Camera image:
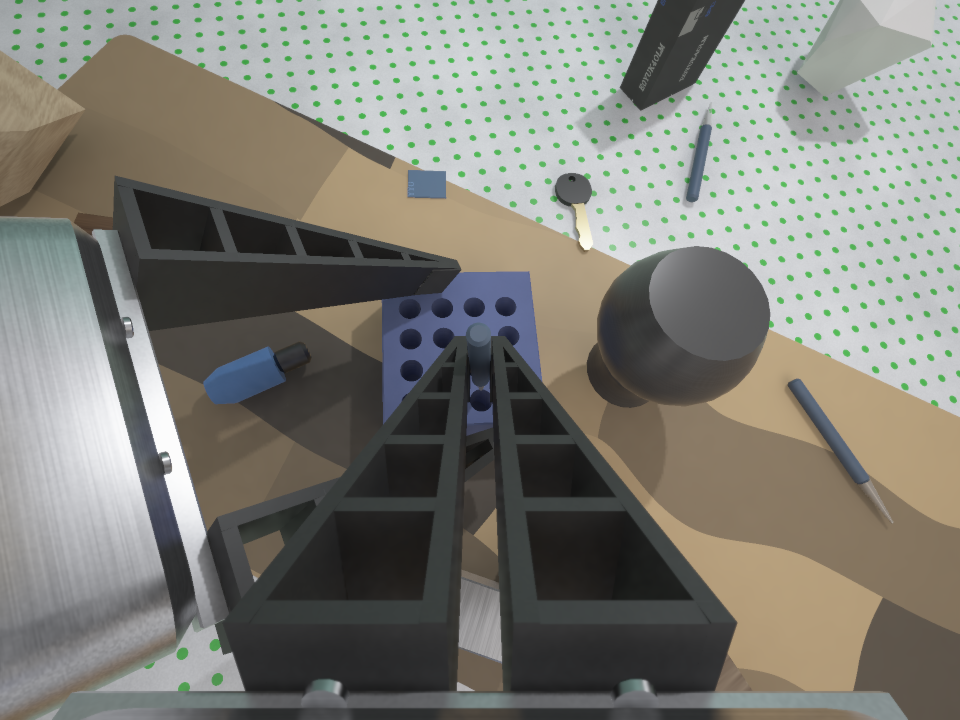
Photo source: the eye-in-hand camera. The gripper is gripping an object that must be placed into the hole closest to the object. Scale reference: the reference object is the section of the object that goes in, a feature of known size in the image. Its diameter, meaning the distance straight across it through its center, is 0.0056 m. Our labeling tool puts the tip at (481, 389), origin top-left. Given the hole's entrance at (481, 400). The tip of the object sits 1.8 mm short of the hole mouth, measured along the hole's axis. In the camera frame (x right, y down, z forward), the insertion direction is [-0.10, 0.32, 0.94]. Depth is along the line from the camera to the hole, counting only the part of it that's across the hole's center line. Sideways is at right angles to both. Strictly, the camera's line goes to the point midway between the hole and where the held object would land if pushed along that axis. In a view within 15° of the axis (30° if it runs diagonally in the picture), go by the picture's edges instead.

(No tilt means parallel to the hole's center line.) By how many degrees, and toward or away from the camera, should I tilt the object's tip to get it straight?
7 degrees, toward the camera.

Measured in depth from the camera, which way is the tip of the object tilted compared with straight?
Away from the camera

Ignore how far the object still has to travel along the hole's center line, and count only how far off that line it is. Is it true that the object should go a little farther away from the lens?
No

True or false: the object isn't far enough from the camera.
False

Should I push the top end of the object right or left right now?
Right

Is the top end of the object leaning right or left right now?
Left

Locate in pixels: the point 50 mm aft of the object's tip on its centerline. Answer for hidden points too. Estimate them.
(479, 357)

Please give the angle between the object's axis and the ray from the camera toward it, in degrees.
11°

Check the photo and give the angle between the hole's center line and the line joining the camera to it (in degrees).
15°

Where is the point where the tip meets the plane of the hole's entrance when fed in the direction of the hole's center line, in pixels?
(480, 390)

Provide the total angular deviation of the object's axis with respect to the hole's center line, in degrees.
8°
